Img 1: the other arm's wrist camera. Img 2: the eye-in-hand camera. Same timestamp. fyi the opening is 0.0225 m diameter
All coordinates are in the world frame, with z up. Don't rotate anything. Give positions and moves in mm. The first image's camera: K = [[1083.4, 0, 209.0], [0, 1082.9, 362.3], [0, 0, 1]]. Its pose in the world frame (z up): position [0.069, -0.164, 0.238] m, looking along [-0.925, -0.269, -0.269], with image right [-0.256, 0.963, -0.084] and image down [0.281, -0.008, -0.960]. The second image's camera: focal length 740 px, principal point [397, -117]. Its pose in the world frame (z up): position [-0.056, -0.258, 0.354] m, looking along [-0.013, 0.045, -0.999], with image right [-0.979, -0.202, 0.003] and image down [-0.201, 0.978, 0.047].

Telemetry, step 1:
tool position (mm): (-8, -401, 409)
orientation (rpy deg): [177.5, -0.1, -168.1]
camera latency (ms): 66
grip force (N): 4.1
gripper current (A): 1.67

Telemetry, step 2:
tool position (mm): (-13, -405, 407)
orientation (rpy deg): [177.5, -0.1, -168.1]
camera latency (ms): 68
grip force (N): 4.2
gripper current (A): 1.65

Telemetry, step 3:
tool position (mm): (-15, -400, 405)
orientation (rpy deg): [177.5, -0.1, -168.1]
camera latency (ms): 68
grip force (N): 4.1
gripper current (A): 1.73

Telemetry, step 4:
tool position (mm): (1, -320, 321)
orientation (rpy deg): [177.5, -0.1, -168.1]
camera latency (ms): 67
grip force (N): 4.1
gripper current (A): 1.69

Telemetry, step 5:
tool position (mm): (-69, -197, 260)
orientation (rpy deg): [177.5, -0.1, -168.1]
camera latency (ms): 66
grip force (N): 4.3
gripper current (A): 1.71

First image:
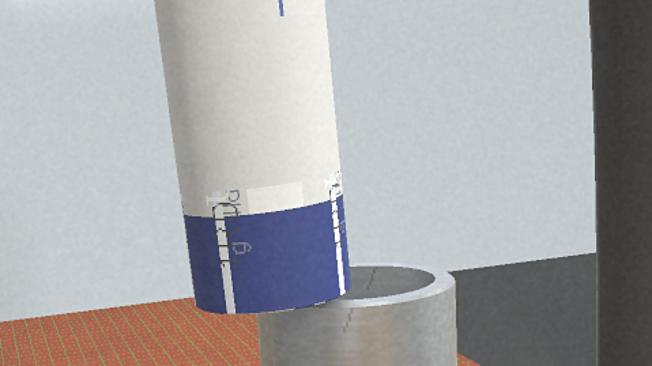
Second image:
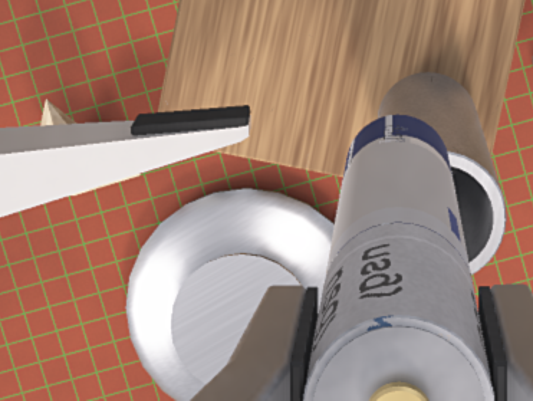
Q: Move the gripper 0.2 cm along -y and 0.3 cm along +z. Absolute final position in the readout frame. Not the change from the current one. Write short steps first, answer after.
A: Now at (-69, -197, 260)
Move by (0, -2, 3)
x: -69 + 0 = -69
y: -197 - 2 = -199
z: 260 + 3 = 263
Answer: (-69, -199, 263)

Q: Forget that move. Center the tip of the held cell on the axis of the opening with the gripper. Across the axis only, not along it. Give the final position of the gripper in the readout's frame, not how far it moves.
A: (-79, -188, 260)

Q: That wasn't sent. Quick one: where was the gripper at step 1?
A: (-8, -401, 409)
